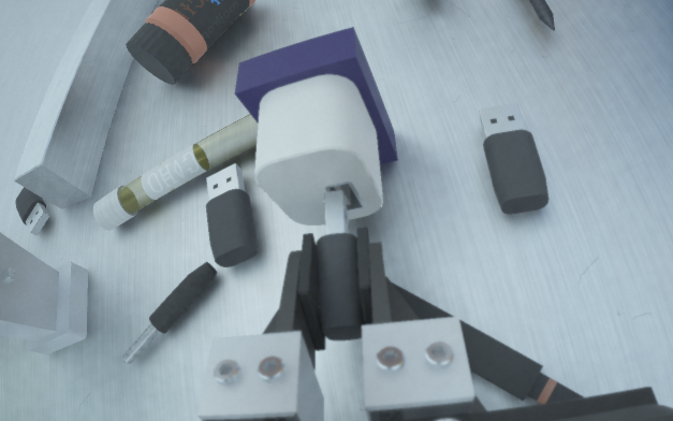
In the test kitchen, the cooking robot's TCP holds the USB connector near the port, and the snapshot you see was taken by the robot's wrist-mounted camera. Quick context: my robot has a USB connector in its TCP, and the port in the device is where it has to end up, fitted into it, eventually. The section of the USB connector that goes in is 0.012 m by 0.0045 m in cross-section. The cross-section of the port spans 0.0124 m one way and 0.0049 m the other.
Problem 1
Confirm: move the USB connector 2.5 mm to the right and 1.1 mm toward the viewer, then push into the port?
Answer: No. Roll the USB connector 11.6° anticlockwise, as seen from its back end. Then make that move, and slide it straight in.
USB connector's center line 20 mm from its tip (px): (340, 277)
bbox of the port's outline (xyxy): [328, 183, 362, 210]
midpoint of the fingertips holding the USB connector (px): (340, 261)
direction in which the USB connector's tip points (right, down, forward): [-0.09, -0.95, 0.30]
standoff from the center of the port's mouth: 0.7 mm
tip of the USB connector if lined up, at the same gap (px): (346, 200)
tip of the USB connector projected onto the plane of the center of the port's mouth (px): (336, 200)
